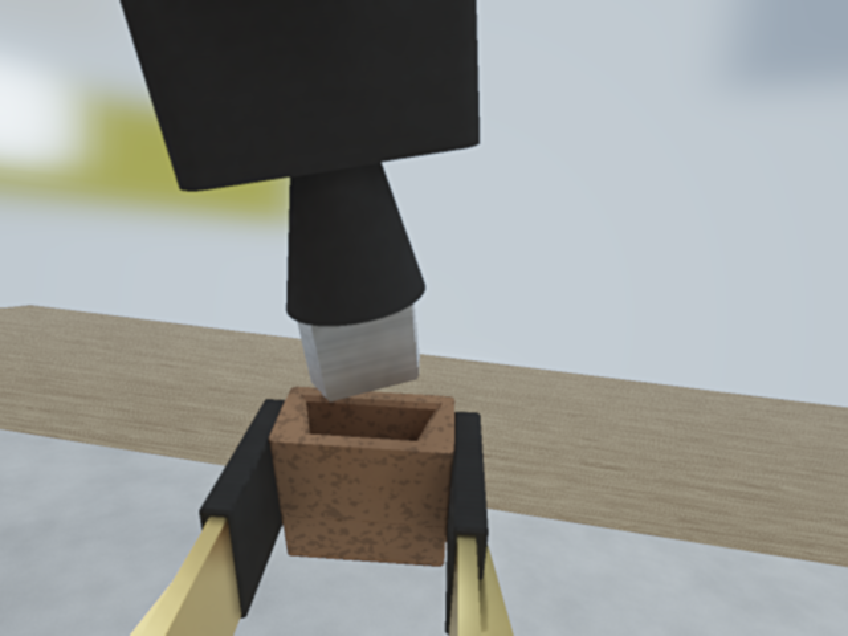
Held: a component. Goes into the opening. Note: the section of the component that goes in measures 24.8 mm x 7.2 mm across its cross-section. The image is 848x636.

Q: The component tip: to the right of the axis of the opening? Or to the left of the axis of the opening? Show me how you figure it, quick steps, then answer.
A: Tip at (370, 381), opening at (366, 417)
Gap along the axis ≈ 5.3 mm
Pushed straight in, it lands at (371, 400)
Its miss has a component of 4.8 px to the right
Scale that way ≈ 4.61 px/mm
Offset = 4.8 / 4.61 = 1.0 mm
Answer: Right
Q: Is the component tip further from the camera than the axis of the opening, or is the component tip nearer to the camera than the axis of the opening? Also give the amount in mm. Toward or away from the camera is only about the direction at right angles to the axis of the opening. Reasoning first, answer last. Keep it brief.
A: Tip at (370, 381), opening at (366, 417)
Gap along the axis ≈ 5.3 mm
Pushed straight in, it lands at (371, 400)
Its miss has a component of 16.9 px further from the camera
Scale that way ≈ 3.01 px/mm
Offset = 16.9 / 3.01 = 5.6 mm
Answer: Further, 5.6 mm
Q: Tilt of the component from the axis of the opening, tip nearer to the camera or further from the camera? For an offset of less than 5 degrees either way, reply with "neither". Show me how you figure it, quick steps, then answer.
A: If it were straight, the component would be seen about 52° from end-on
It's seen about 54° from end-on
Its tail end leans 54 - 52 = 2° further from the camera, so its tip points nearer to the camera
Answer: neither
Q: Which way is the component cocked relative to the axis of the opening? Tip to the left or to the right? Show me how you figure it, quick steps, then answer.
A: Tip at (370, 381)
50 mm back along its center line: (332, 147)
If it were straight, that would be at (365, 147)
The difference has a component of 32.9 px to the left
At about 5.92 px/mm, that's 32.9 / 5.92 = 5.6 mm
Its tail end leans asin(5.6 / 50) = 6° that way, so its tip points to the right
Answer: Right
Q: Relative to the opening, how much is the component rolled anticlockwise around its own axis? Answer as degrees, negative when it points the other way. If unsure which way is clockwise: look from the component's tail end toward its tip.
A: 21
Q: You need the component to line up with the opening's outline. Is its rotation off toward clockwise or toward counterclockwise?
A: It's off toward counterclockwise.
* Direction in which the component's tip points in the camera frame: [0.08, 0.86, 0.51]
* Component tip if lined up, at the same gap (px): (366, 398)
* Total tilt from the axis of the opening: 6 degrees
